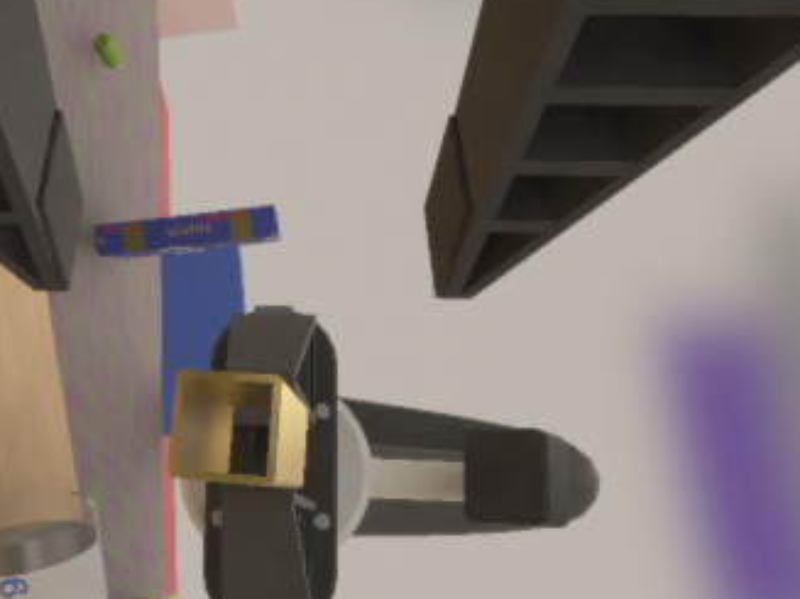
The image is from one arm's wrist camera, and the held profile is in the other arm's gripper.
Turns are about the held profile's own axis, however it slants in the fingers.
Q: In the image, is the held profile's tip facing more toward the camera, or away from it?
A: toward
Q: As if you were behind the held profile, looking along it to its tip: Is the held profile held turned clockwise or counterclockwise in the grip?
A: counterclockwise
